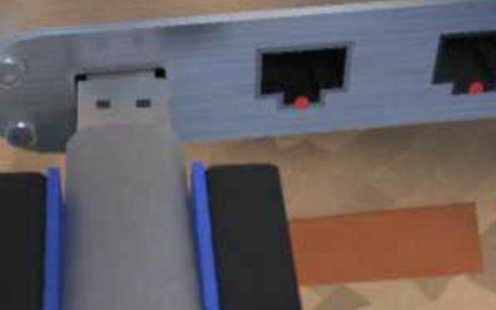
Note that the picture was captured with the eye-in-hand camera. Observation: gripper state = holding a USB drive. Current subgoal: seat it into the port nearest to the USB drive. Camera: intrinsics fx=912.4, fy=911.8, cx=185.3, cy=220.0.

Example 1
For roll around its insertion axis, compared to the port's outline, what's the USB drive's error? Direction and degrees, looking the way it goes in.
Clockwise 3°
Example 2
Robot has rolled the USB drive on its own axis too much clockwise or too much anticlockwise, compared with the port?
clockwise
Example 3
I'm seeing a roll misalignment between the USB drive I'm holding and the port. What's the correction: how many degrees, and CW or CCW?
3° CCW
